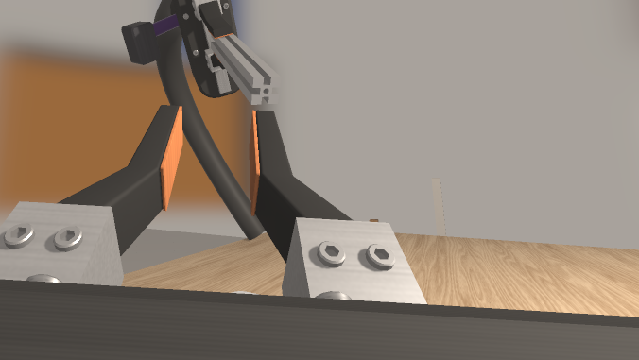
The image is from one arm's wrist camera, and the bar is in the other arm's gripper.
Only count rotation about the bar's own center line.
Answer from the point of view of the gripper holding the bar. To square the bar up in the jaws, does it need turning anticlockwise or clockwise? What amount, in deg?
clockwise, 15°
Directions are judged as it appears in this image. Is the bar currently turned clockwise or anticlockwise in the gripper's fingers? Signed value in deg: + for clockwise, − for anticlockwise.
15
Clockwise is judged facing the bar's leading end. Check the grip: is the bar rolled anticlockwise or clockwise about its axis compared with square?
clockwise
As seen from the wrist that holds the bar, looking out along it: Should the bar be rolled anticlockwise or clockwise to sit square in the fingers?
clockwise
